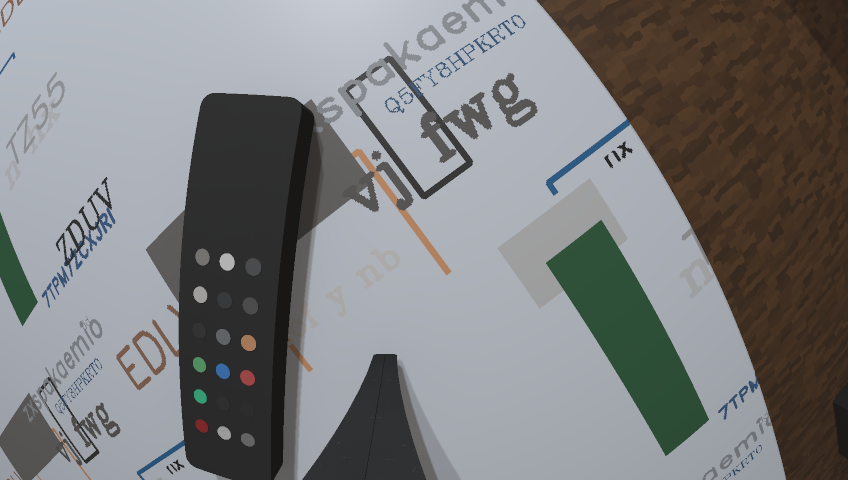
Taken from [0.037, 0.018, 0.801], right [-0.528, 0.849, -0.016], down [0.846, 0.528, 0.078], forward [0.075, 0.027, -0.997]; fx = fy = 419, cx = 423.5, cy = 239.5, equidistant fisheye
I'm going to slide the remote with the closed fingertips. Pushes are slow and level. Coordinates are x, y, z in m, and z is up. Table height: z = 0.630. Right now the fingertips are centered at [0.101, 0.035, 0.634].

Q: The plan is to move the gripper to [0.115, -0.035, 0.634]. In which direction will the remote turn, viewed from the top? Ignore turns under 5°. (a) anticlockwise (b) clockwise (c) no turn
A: c

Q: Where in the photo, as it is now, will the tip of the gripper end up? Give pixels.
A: [236, 297]

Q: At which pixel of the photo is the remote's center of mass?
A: [234, 304]

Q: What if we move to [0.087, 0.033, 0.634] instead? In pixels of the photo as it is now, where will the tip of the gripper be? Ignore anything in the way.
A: [398, 331]

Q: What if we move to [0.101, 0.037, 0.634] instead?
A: [390, 361]

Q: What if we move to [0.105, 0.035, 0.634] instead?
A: [381, 365]
